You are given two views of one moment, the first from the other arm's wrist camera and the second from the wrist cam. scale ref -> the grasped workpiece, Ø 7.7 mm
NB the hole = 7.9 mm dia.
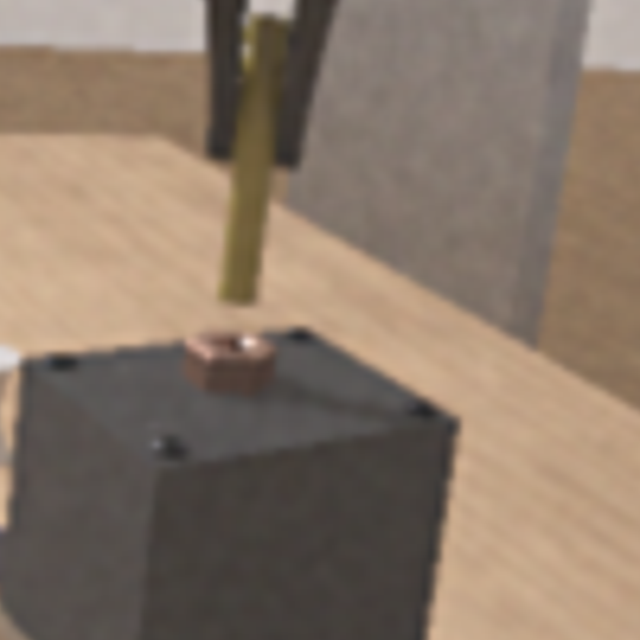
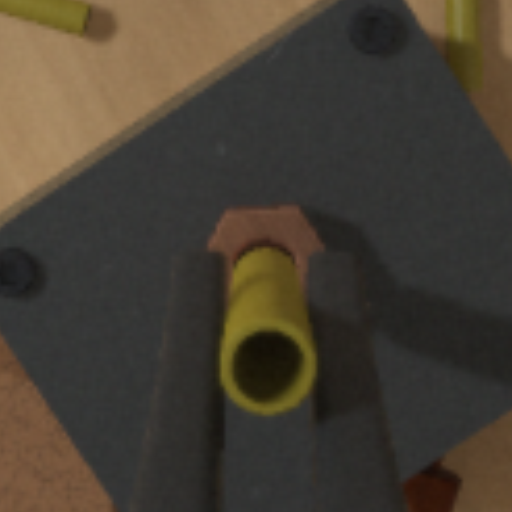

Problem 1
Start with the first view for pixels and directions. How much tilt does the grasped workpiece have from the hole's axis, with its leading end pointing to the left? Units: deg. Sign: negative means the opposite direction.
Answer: 0
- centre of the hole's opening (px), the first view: [232, 342]
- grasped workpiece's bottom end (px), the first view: [237, 299]
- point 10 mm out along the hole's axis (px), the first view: [237, 293]
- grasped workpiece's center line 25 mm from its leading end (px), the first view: [252, 174]
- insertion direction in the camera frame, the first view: [-0.15, 0.96, 0.22]
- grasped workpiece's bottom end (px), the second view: [266, 281]
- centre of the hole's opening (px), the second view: [265, 273]
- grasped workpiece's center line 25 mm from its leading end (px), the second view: [266, 312]
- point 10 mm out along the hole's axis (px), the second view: [265, 283]
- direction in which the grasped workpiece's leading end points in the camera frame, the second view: [0.00, -0.02, 1.00]
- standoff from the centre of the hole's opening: 9 mm
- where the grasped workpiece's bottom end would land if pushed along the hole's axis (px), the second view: [265, 273]
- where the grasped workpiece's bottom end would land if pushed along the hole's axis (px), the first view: [232, 342]
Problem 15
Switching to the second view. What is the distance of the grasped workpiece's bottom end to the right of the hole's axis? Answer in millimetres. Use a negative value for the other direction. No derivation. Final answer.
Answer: 0
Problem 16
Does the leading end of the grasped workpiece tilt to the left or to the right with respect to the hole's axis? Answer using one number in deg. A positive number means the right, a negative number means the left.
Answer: 0
